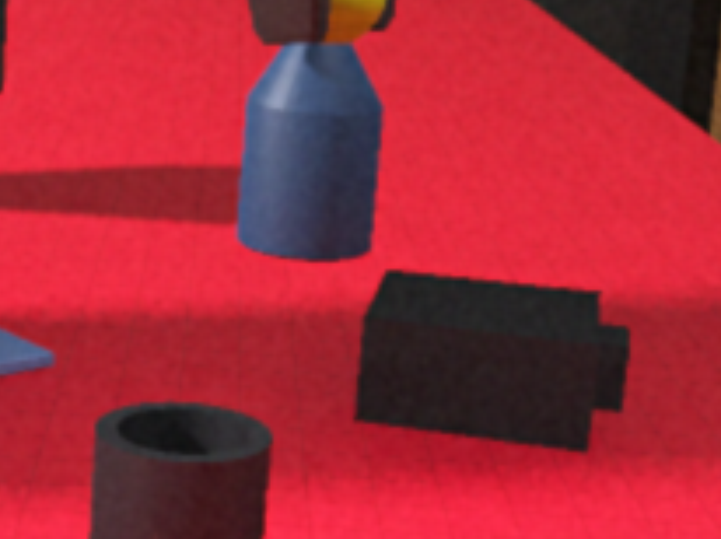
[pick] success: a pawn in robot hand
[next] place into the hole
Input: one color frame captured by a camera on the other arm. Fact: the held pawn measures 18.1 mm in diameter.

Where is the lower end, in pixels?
(304, 245)
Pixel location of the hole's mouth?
(183, 430)
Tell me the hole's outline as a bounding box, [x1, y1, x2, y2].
[116, 408, 250, 454]
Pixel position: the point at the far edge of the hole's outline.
(187, 408)
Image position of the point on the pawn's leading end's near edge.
(304, 261)
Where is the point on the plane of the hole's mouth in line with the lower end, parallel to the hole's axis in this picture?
(287, 448)
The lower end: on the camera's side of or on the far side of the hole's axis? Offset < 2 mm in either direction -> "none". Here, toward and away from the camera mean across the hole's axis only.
Camera's side
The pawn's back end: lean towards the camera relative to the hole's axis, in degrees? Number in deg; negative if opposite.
0.0
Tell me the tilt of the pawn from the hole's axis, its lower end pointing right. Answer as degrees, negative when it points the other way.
0.0
